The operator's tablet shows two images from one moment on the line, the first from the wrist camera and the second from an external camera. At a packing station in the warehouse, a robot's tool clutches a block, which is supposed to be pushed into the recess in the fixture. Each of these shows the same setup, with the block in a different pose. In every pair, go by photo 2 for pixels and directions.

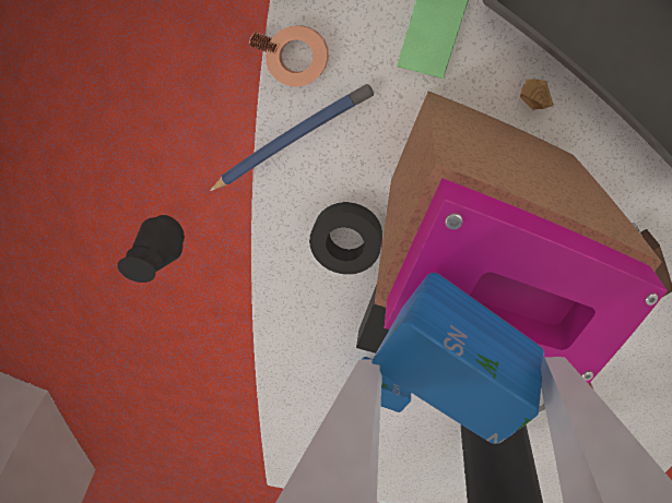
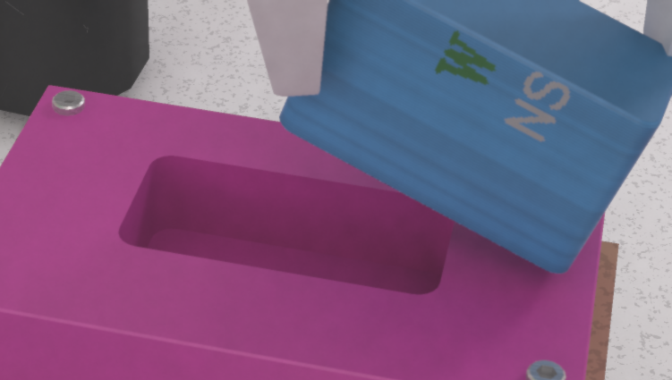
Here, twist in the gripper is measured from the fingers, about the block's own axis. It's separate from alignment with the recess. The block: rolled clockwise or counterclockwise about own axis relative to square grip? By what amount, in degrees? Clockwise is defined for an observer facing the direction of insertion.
clockwise, 31°
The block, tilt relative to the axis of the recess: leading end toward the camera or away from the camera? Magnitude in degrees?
away, 2°
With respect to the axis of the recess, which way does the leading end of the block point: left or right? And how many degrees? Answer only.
left, 17°
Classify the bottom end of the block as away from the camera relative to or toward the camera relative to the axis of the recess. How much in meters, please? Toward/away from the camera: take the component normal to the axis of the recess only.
away, 0.004 m
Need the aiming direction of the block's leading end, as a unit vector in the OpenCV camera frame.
[-0.32, 0.70, 0.64]

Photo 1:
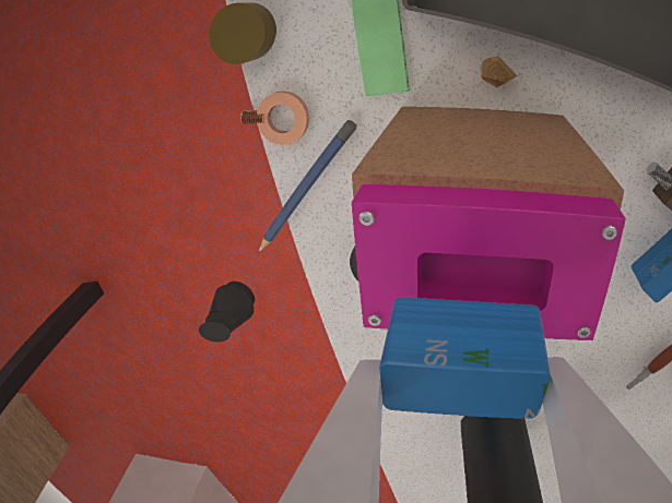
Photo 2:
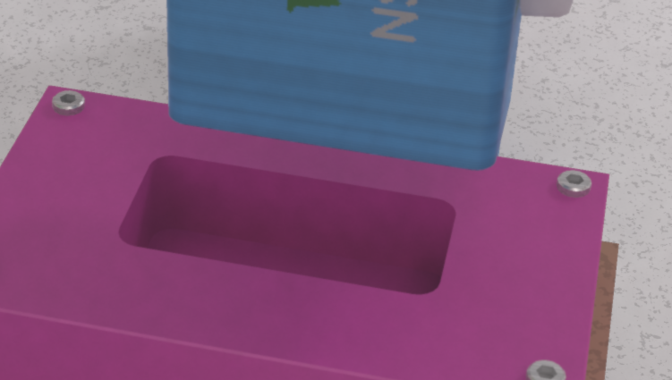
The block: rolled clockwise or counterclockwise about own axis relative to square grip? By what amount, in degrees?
0°
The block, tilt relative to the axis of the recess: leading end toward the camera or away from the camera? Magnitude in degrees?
toward, 2°
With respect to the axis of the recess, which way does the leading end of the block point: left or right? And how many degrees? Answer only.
0°
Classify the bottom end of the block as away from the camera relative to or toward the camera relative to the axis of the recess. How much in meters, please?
away, 0.004 m
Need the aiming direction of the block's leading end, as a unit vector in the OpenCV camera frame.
[-0.03, 0.80, 0.60]

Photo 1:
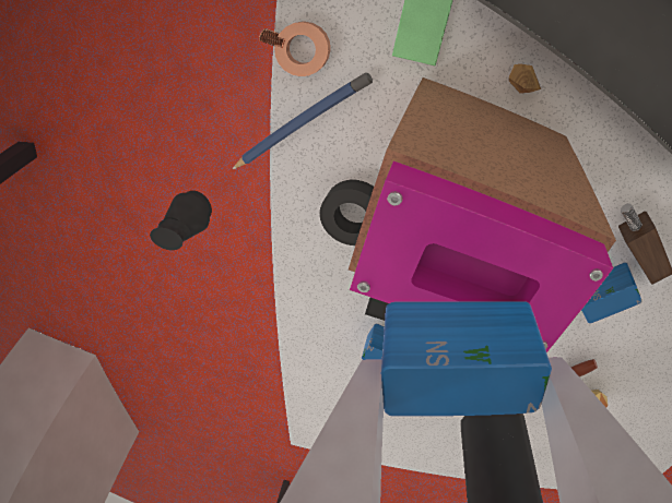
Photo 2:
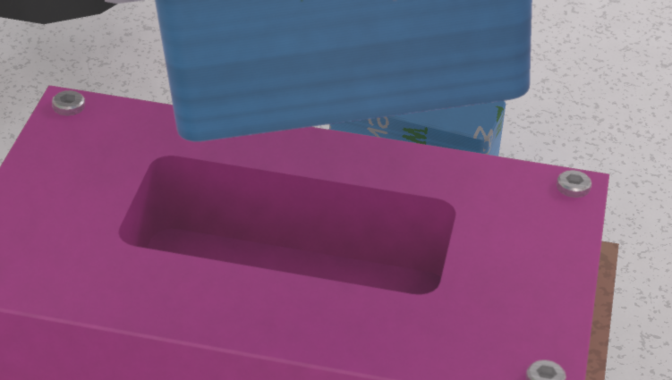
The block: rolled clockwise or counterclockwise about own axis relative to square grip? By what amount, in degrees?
0°
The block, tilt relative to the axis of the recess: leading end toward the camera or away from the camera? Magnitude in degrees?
away, 6°
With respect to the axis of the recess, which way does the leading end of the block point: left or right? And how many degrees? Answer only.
right, 6°
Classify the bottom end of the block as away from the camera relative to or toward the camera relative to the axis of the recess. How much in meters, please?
toward, 0.006 m
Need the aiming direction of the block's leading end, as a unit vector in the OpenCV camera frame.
[0.08, 0.71, 0.70]
